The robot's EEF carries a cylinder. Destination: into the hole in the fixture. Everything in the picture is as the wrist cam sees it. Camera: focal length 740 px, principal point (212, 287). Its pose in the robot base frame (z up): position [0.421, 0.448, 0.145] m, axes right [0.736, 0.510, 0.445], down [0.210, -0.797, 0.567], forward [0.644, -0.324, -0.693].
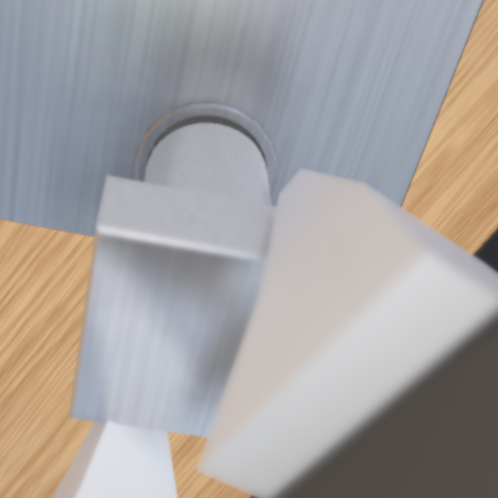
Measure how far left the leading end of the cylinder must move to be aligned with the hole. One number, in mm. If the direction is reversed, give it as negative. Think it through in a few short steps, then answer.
Tip at (206, 179), hole at (206, 173)
Gap along the axis ≈ 2.0 mm
Pushed straight in, it lands at (206, 174)
Its miss has a component of 0.1 px left
Scale that way ≈ 5.64 px/mm
Offset = 0.1 / 5.64 = 0.0 mm
Final answer: 0.0
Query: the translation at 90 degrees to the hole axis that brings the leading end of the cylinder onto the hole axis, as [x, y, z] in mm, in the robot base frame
[-0.1, 0.1, 0.0]
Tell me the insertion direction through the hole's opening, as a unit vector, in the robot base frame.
[0.43, 0.16, -0.89]
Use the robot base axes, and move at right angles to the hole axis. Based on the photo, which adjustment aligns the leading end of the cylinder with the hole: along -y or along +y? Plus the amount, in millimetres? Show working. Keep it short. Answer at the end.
Move right ≈ 0.0 mm, along [0.75, 0.49, 0.45]
Move to the far side ≈ -0.1 mm, along [0.51, -0.86, 0.09]
y: 0.0 × 0.49 + -0.1 × -0.86 = 0.1 mm
Final answer: +y, 0.1 mm
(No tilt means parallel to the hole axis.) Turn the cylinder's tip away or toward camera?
away
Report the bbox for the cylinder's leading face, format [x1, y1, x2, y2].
[145, 123, 266, 229]
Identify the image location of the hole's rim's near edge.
(207, 115)
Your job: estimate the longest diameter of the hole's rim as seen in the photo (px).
121 px
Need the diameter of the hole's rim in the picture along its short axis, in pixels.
111 px
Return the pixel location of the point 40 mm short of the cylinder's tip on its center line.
(206, 328)
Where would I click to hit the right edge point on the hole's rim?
(266, 175)
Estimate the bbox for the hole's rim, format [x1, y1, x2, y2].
[146, 115, 266, 226]
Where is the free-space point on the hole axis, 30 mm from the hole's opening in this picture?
(204, 260)
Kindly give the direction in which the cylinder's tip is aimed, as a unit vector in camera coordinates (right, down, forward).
[-0.01, -0.61, 0.79]
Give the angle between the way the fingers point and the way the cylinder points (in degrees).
0°
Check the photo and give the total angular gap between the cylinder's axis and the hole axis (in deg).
5°
